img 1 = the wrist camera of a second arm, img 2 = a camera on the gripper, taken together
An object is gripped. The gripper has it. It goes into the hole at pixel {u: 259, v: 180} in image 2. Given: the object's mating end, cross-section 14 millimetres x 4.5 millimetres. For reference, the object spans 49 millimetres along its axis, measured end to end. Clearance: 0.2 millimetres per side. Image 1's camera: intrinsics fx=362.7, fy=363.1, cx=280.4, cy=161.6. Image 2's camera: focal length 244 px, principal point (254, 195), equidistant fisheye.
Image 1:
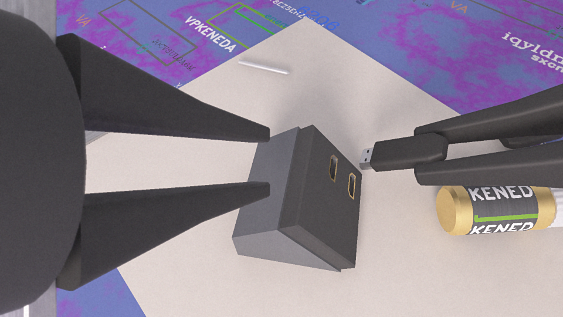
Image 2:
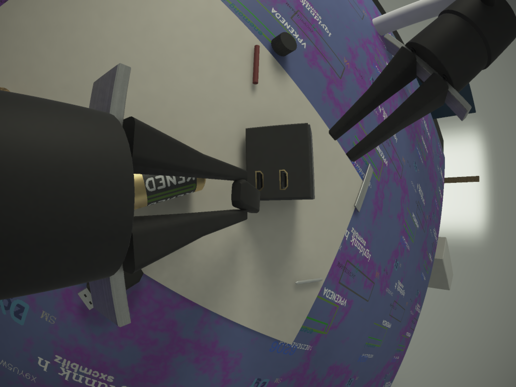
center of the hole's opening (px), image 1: (351, 184)
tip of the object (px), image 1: (362, 158)
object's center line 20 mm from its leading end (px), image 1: (393, 154)
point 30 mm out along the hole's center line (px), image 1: (400, 173)
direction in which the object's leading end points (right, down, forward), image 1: [-0.70, 0.10, 0.70]
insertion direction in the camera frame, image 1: [-0.75, 0.24, 0.61]
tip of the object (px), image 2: (257, 203)
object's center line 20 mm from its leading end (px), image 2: (249, 199)
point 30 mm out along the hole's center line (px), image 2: (248, 178)
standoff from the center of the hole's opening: 5.4 mm
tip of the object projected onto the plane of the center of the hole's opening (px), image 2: (258, 203)
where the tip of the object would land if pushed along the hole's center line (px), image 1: (354, 160)
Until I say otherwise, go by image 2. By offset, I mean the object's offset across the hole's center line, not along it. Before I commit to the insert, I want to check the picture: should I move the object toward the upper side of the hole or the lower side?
Move it toward the upper side in the picture.
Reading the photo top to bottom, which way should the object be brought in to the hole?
Toward the top
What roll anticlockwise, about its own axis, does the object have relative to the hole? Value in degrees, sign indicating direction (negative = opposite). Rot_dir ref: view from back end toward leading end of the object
-2
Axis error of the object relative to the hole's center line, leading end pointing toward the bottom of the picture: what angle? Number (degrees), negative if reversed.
10
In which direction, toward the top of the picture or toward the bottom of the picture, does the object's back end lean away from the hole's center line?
up
